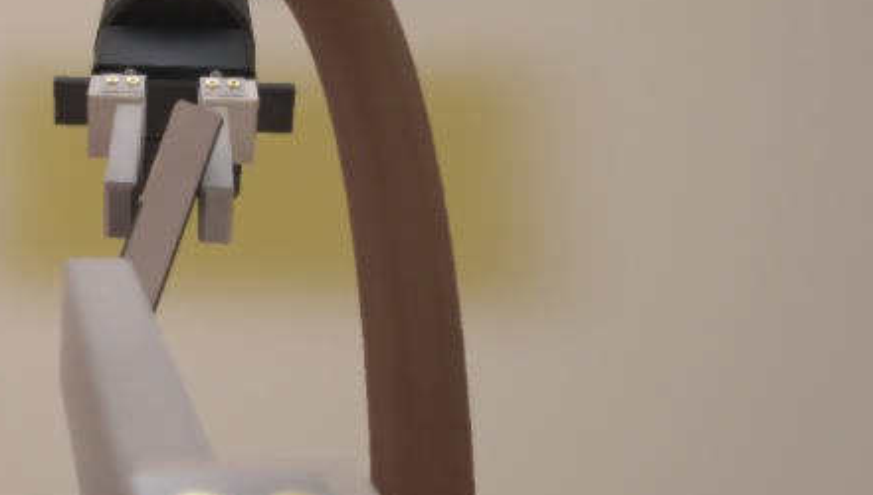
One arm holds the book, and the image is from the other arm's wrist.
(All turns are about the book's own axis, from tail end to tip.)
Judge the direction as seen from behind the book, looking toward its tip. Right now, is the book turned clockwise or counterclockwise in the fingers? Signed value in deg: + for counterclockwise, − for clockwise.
18
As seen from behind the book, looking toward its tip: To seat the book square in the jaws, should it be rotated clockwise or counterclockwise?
Clockwise
